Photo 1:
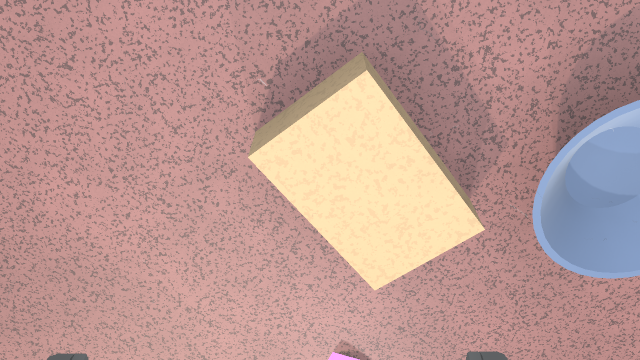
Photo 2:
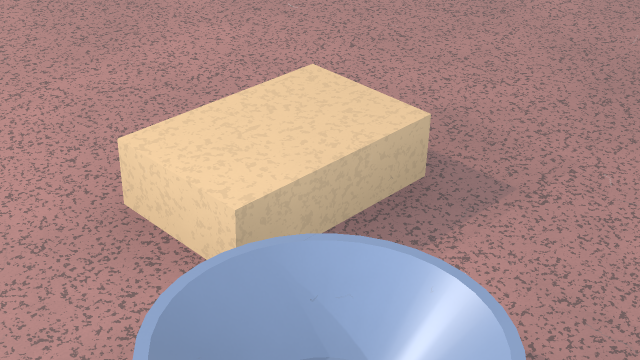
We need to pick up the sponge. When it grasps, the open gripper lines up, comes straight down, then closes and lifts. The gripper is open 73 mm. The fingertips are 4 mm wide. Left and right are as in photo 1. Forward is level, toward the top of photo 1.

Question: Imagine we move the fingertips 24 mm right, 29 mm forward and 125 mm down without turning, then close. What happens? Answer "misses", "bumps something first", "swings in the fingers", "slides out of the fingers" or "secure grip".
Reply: misses

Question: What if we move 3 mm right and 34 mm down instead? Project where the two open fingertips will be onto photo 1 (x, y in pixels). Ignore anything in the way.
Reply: (158, 249) and (442, 247)

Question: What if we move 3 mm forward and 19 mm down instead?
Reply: (122, 283) and (445, 281)

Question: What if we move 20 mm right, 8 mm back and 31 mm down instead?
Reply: (225, 281) and (507, 279)
